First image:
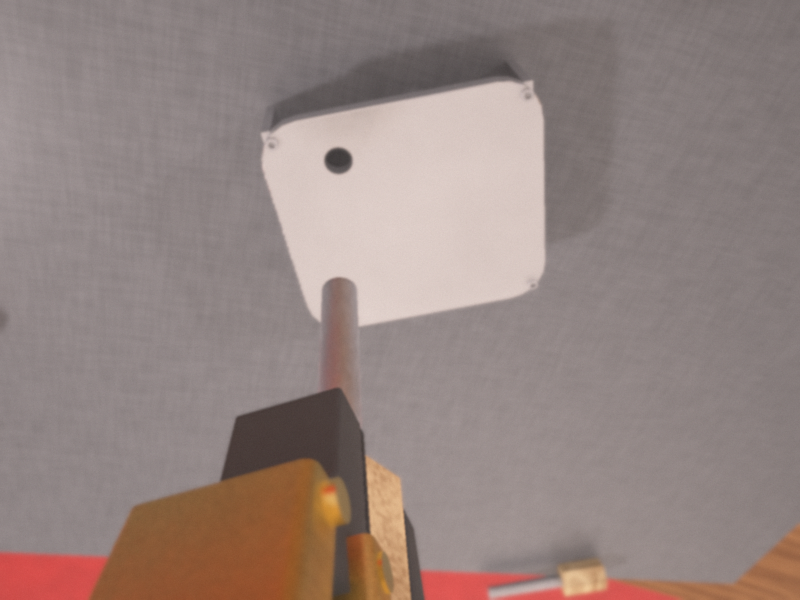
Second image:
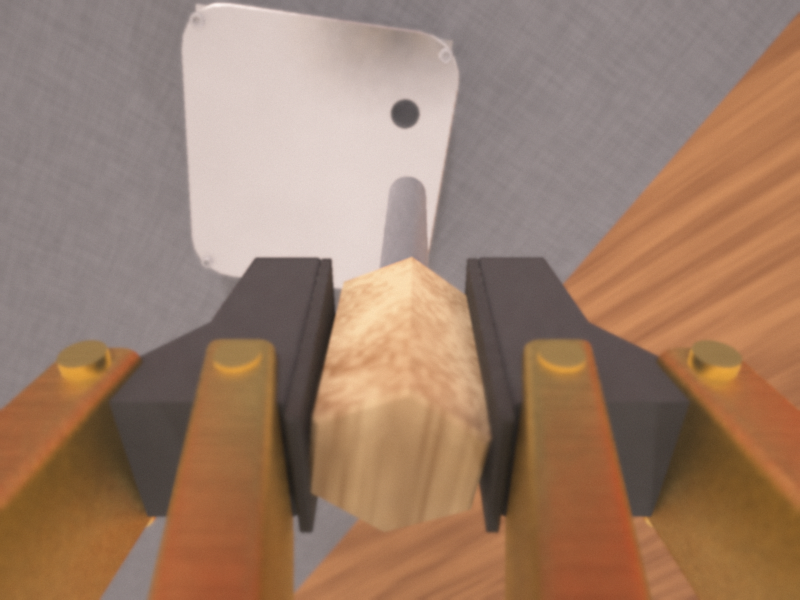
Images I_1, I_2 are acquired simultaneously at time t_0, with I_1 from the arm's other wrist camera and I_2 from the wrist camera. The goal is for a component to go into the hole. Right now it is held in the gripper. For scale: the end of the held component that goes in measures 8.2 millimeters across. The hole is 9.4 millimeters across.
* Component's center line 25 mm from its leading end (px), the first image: (339, 368)
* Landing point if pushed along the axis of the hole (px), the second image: (404, 110)
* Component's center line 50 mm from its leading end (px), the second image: (402, 312)
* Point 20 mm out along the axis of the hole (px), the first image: (339, 188)
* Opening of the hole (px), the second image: (405, 114)
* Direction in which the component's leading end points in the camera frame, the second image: [0.03, -0.50, 0.87]
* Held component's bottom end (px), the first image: (339, 291)

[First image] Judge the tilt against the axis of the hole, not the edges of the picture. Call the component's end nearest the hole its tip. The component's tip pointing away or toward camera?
toward

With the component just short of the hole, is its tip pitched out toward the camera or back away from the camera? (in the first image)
Out toward the camera
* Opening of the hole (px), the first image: (338, 161)
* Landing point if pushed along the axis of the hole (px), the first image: (335, 162)
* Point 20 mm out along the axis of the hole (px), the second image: (405, 132)

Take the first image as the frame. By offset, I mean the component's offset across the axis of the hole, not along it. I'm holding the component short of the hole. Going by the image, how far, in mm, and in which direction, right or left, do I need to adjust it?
1 mm, right

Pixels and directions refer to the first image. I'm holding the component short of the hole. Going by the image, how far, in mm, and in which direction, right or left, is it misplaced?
1 mm, left
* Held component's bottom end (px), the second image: (407, 194)

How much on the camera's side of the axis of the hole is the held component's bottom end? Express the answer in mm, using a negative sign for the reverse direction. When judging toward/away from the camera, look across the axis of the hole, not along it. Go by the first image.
0
